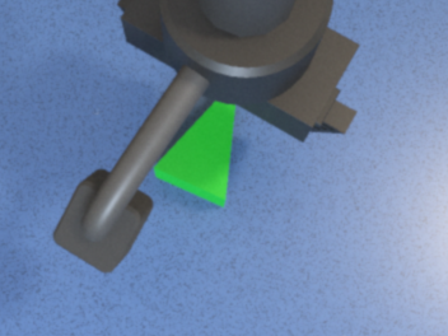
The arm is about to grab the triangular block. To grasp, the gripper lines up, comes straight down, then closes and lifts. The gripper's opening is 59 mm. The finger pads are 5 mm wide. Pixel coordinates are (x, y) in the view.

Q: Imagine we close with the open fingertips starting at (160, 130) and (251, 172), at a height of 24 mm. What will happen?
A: It's held firmly, and lifts cleanly.
